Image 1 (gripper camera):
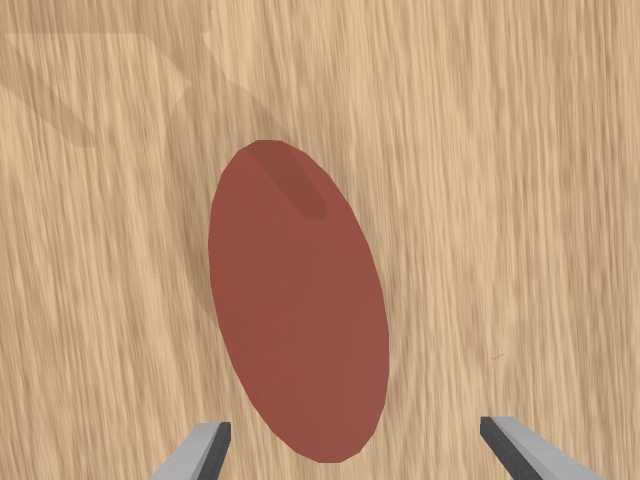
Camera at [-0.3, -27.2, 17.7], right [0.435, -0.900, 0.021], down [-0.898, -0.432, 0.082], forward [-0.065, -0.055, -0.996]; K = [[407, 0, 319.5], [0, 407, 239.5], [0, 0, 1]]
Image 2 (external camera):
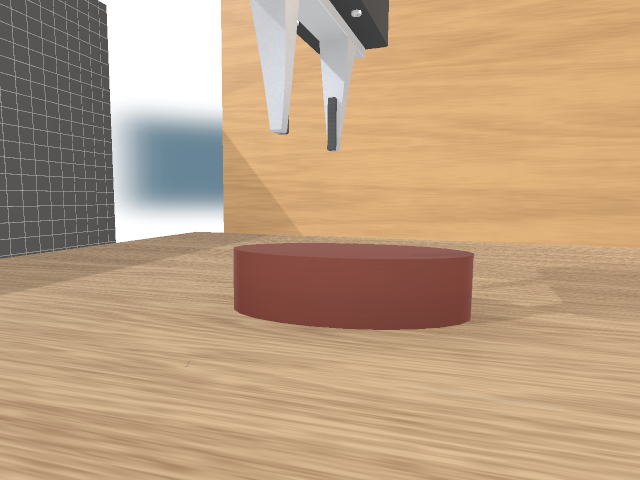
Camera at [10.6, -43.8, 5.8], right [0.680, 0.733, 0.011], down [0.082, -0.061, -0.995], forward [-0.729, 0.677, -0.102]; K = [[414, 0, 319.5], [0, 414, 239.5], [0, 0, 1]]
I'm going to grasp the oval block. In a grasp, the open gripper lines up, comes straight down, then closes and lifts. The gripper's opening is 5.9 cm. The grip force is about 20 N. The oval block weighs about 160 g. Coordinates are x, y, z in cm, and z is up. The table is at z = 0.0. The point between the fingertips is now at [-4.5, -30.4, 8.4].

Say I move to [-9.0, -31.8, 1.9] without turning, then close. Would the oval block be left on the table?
Yes.
